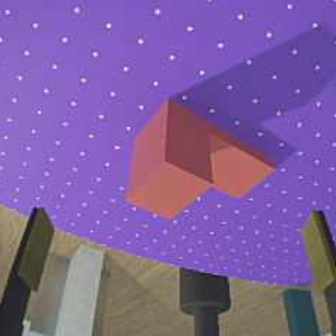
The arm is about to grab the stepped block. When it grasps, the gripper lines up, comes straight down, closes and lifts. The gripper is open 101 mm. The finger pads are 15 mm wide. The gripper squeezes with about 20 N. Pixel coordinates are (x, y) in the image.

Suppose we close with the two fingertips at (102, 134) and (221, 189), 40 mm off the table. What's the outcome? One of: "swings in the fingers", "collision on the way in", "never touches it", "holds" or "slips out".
holds
